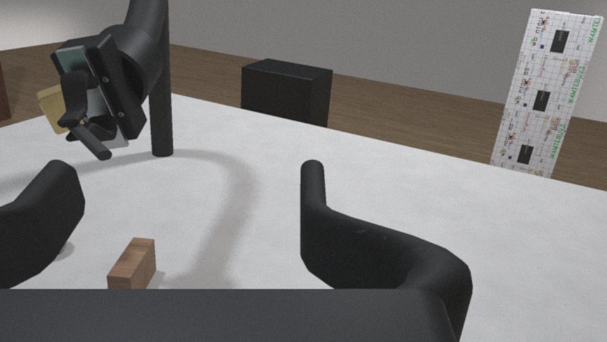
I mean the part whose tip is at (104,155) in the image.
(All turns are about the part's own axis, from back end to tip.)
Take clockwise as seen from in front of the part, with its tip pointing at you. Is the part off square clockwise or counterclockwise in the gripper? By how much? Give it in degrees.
clockwise, 18 degrees
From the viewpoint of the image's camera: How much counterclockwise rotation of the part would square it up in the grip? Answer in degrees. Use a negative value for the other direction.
18
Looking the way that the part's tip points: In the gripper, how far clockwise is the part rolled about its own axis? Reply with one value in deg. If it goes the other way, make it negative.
-18
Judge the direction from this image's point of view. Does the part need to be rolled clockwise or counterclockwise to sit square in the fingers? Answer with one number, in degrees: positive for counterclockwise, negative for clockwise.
18
